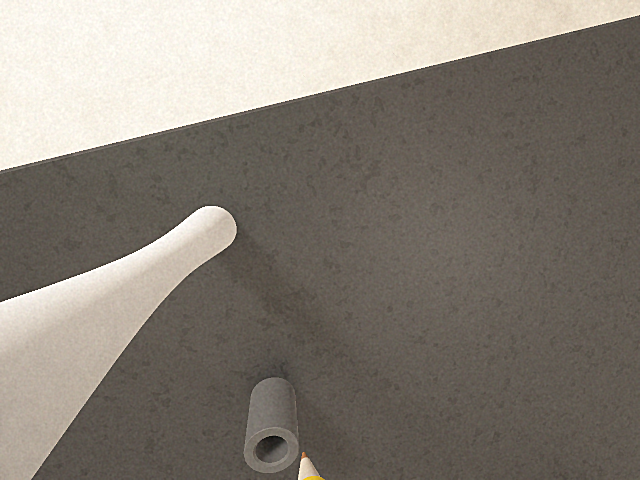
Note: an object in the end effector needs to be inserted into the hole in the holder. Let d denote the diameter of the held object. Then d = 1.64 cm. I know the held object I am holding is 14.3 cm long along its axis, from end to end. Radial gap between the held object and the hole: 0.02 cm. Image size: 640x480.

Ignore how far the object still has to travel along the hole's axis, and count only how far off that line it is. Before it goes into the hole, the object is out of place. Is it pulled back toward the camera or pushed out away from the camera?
Pushed out
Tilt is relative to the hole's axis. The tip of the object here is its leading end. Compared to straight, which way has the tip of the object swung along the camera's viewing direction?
Away from the camera
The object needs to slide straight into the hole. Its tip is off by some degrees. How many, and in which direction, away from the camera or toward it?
10 degrees, away from the camera.
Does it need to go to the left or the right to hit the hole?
left
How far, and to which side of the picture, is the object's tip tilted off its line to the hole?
3° to the left
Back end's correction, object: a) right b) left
b
